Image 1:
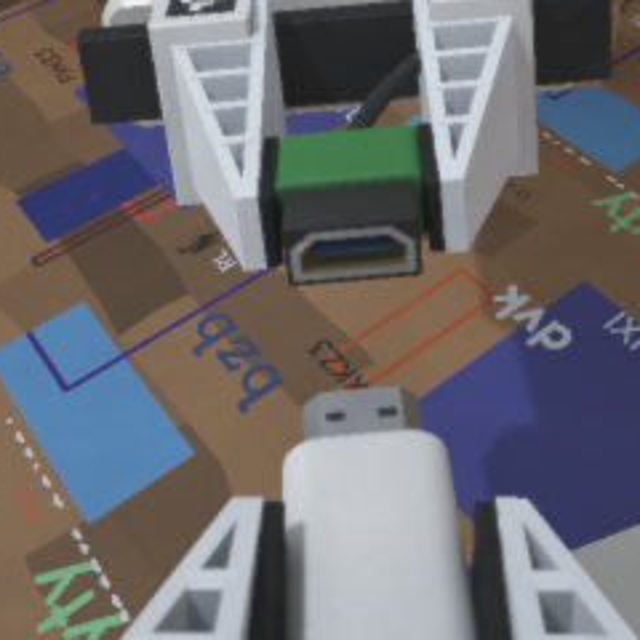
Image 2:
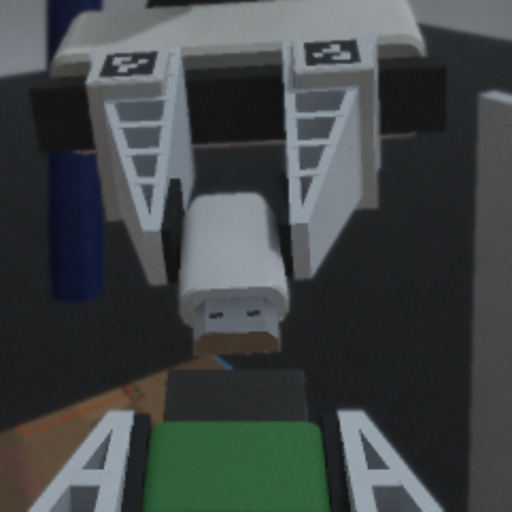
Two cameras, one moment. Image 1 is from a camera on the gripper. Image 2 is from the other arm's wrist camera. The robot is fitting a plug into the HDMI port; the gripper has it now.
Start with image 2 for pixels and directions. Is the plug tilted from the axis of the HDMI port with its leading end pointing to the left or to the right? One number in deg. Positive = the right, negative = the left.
2
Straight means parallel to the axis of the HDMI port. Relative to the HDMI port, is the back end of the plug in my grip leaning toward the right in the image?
No
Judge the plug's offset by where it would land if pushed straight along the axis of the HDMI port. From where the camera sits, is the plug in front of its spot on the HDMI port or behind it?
behind
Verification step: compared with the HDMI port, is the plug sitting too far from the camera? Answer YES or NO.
YES
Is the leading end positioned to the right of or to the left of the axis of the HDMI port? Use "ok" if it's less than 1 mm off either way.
ok
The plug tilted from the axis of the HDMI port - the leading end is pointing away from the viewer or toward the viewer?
toward
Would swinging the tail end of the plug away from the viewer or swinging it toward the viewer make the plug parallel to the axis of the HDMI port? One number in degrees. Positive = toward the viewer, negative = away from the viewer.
2
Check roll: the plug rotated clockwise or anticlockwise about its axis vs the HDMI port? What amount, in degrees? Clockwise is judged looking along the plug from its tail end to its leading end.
clockwise, 2°
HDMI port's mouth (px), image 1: [352, 253]
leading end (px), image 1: [360, 402]
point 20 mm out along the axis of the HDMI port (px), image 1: [355, 351]
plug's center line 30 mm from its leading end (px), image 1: [380, 628]
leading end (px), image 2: [236, 343]
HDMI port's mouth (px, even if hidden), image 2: [235, 396]
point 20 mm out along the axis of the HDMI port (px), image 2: [235, 301]
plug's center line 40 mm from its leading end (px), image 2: [228, 212]
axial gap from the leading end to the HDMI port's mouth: 20 mm
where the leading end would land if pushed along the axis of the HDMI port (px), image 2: [236, 441]
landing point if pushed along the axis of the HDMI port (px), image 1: [356, 301]
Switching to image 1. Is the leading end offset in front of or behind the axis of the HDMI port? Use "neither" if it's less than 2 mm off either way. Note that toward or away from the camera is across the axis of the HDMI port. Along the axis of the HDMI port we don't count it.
behind
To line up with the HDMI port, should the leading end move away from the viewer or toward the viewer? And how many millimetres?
toward, 8 mm
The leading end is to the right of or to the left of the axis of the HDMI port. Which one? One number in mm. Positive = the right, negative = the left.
0
